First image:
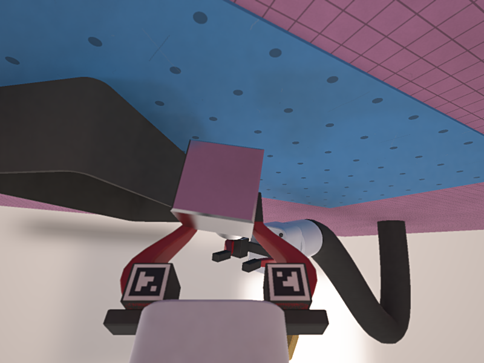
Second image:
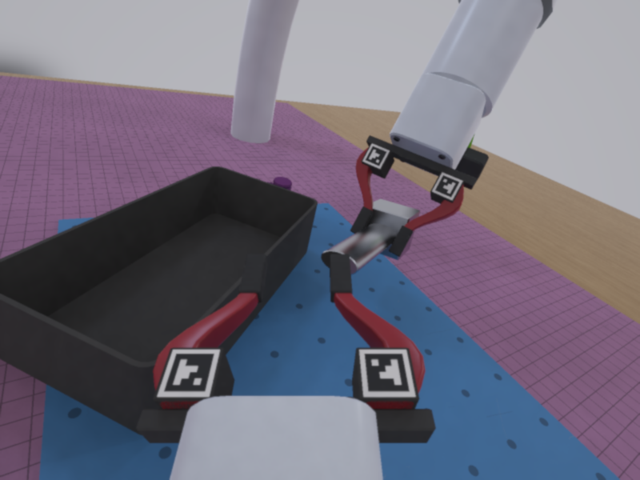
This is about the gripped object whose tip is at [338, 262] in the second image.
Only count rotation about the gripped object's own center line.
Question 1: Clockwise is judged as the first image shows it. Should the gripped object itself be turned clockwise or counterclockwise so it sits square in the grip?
counterclockwise
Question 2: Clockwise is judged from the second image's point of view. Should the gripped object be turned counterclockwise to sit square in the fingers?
no
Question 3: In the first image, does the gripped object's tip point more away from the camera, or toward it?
away
